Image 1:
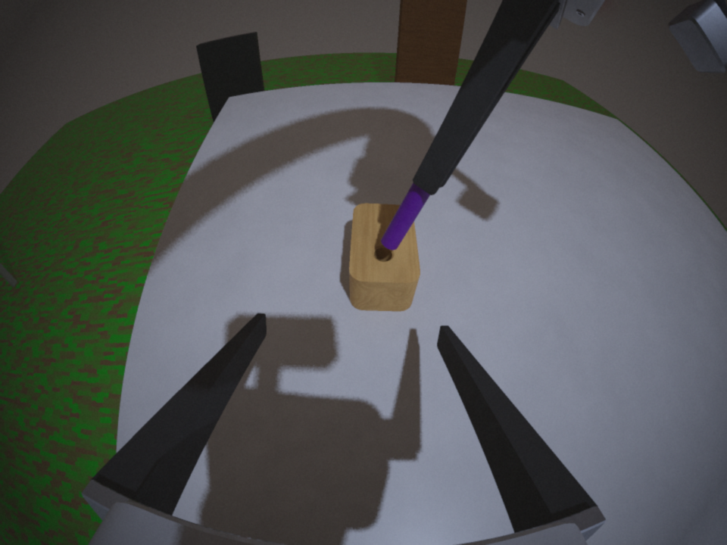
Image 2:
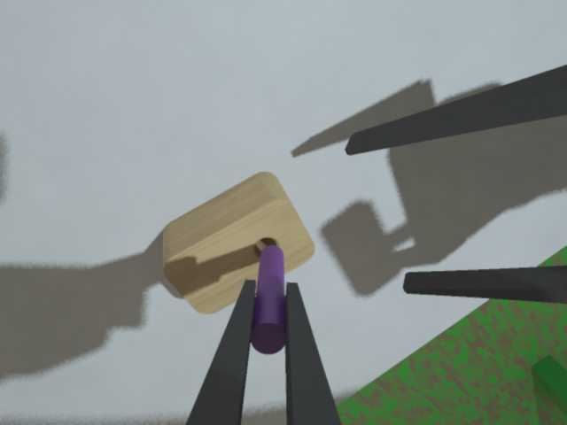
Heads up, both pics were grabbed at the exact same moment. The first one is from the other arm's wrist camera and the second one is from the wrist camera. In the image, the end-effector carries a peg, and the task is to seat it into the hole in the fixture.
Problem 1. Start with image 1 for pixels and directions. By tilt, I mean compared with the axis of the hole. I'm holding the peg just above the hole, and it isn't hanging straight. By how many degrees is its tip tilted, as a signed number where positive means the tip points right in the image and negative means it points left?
-19°
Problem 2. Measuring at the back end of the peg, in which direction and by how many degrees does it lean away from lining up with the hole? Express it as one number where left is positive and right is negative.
-19°
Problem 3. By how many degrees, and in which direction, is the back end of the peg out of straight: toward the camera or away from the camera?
8°, away from the camera
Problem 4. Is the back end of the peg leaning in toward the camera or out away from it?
away
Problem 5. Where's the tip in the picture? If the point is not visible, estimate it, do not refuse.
(389, 243)
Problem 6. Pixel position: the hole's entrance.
(383, 253)
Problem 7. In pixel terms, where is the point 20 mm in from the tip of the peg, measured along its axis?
(403, 220)
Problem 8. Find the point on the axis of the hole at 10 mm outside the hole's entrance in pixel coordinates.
(384, 243)
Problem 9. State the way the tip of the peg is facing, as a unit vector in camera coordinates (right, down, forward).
[-0.36, 0.64, 0.68]
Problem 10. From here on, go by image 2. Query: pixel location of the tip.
(272, 256)
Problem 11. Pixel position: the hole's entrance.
(266, 248)
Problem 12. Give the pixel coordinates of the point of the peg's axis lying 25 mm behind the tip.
(271, 275)
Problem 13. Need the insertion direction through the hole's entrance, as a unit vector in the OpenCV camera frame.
[-0.25, -0.48, 0.84]
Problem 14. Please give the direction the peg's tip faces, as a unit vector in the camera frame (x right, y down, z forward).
[-0.01, -0.26, 0.97]
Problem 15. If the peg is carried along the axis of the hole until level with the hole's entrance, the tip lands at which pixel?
(266, 242)
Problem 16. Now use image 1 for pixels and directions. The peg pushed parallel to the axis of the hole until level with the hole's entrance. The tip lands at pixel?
(387, 255)
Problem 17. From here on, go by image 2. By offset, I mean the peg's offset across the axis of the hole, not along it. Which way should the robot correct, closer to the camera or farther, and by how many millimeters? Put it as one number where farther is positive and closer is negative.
+3.3 mm
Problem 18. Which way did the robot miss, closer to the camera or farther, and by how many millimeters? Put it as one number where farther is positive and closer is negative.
-3.3 mm
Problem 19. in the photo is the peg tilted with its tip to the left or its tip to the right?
right
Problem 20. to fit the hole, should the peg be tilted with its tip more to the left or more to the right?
left
